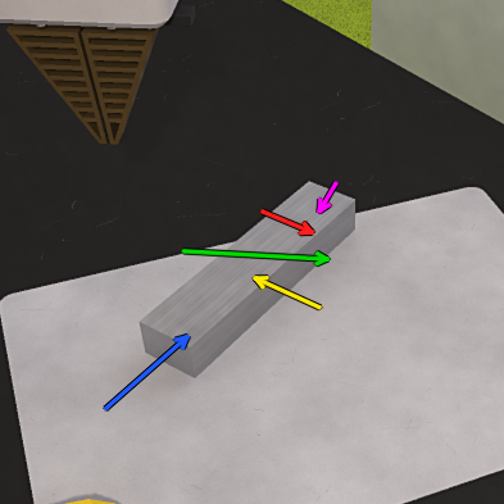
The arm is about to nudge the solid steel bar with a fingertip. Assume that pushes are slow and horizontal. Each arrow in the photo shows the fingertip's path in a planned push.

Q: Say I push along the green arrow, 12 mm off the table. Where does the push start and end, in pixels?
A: From (183, 251) to (327, 259)

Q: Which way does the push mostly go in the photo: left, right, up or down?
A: right

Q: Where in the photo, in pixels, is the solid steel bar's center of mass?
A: (257, 271)

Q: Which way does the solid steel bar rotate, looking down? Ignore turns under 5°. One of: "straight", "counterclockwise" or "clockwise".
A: clockwise
